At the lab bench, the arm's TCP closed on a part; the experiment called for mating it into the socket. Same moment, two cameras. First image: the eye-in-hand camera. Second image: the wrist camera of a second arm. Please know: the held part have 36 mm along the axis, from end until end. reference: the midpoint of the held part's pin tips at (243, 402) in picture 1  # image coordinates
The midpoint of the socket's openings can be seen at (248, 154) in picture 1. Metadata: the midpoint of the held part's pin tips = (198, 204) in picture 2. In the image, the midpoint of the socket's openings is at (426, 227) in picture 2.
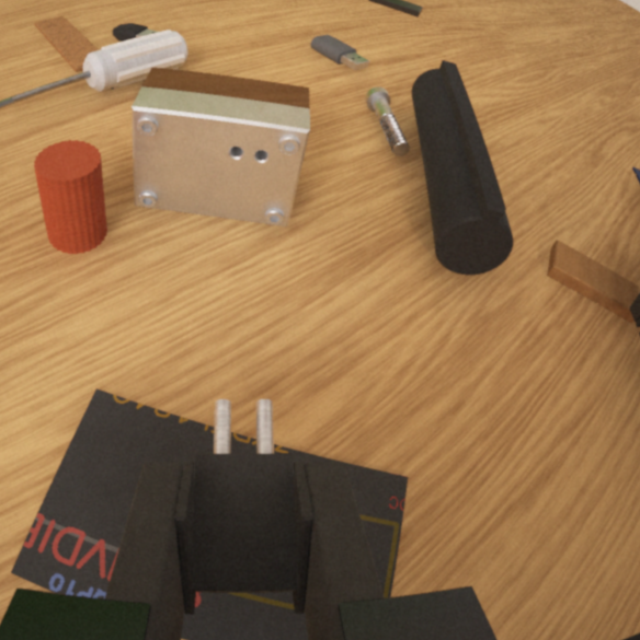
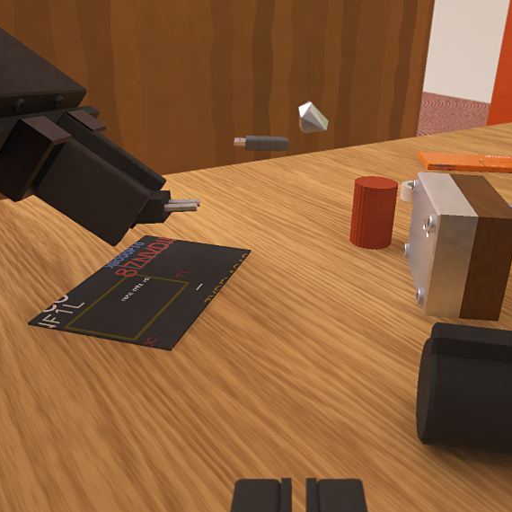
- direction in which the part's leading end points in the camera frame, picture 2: [1.00, -0.04, 0.02]
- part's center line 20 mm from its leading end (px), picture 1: (244, 502)
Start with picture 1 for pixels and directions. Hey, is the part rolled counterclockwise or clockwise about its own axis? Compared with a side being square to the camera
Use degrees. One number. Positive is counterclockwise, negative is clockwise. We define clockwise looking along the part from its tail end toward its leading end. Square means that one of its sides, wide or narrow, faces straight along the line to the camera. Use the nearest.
0
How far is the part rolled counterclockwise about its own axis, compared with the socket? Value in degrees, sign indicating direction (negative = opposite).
6
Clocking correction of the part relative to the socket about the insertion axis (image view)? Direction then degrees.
CW 6 deg
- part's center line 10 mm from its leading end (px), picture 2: (172, 205)
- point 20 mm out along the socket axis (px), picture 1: (243, 194)
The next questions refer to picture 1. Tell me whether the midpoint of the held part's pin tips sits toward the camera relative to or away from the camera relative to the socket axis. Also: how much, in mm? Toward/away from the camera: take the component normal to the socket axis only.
5.3 mm toward
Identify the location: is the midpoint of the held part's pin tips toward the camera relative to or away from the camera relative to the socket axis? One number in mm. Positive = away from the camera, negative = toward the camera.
-5.3
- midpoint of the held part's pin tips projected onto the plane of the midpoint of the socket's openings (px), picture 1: (268, 142)
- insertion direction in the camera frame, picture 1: [0.09, -0.73, 0.68]
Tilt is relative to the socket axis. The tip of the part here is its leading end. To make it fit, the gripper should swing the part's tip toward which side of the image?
Right
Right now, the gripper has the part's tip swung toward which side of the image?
Left
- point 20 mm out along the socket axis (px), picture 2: (375, 224)
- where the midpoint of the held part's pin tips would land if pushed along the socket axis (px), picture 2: (430, 219)
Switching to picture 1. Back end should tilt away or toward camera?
toward
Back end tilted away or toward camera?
away
